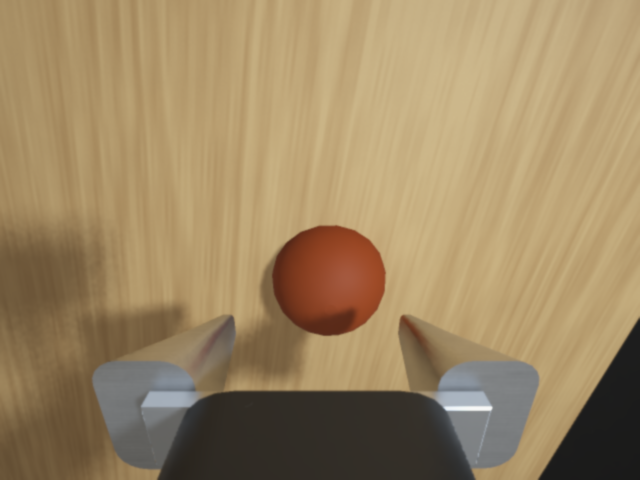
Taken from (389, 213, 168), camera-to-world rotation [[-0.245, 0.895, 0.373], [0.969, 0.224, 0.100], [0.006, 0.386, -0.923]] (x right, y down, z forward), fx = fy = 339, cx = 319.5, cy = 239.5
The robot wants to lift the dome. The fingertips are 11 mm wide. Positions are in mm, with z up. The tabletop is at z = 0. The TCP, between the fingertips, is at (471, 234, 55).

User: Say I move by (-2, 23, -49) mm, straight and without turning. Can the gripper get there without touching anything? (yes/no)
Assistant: no
